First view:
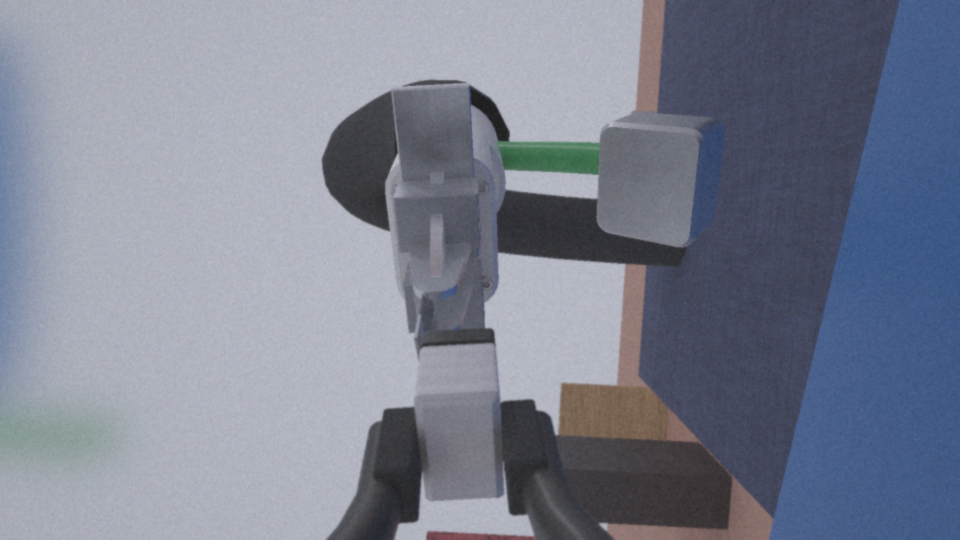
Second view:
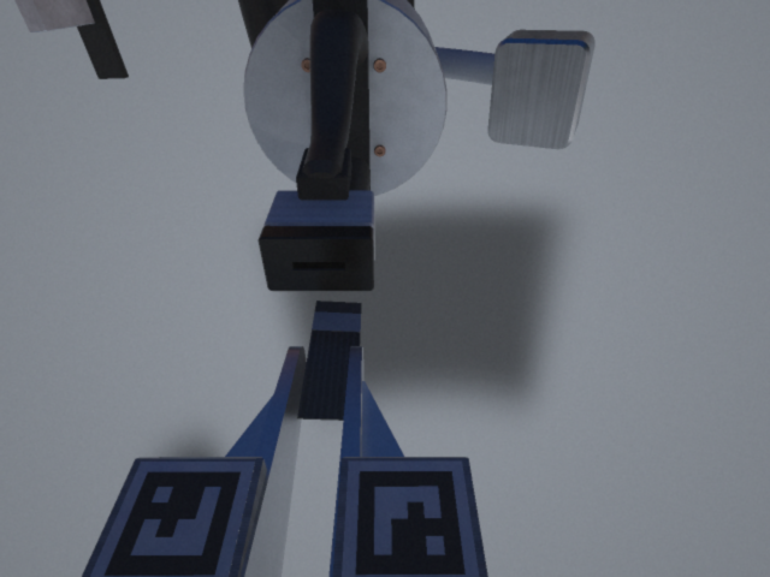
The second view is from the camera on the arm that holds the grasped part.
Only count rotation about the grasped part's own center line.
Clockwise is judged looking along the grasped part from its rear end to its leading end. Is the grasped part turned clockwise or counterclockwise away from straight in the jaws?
clockwise
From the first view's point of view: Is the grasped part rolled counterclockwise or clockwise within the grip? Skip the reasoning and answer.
counterclockwise
